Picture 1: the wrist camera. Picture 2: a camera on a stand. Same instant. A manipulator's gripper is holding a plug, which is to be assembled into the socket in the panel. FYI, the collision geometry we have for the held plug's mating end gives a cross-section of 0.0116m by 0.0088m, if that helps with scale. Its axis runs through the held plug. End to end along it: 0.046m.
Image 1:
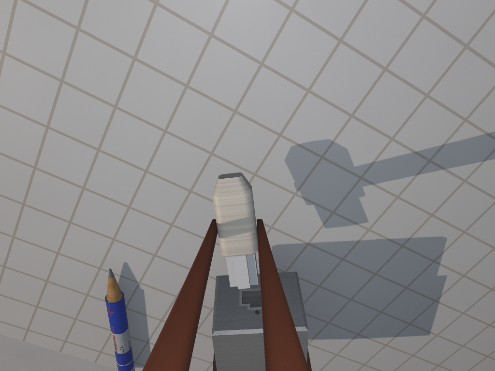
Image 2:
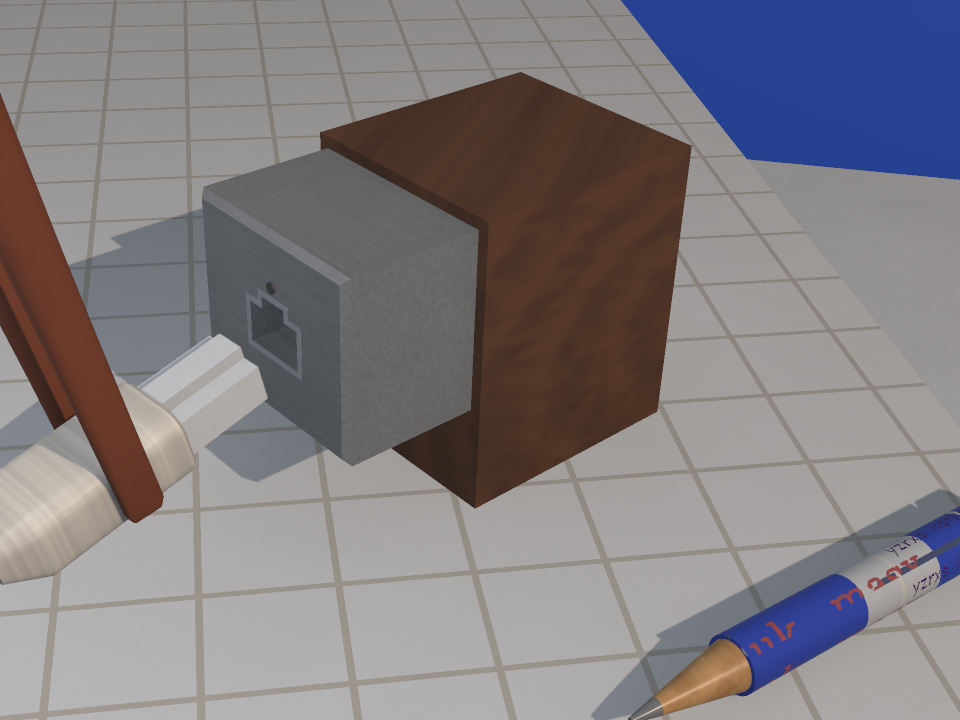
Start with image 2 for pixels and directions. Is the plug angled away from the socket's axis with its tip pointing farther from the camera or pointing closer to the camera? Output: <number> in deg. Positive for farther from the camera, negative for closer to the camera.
-6
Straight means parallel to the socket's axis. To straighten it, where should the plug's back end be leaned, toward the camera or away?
It should be leaned toward the camera.
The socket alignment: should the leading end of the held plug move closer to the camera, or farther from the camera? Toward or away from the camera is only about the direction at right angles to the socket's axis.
farther
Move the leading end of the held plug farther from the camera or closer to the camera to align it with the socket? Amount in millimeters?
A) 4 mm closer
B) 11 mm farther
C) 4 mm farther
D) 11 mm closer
C
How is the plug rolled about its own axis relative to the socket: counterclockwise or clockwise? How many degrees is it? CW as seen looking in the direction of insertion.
1° clockwise
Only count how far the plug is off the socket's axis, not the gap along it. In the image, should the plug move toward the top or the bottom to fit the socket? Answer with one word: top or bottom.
top
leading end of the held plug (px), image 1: (244, 282)
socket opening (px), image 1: (256, 296)
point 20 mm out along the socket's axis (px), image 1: (254, 261)
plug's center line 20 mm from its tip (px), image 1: (238, 238)
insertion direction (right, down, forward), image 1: [0.05, 0.86, 0.51]
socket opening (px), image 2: (273, 336)
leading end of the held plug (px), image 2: (239, 366)
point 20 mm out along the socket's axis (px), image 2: (163, 379)
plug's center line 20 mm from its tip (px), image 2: (133, 443)
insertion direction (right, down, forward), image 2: [0.74, -0.33, 0.58]
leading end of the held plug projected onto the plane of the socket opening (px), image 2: (291, 345)
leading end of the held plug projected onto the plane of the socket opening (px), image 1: (245, 298)
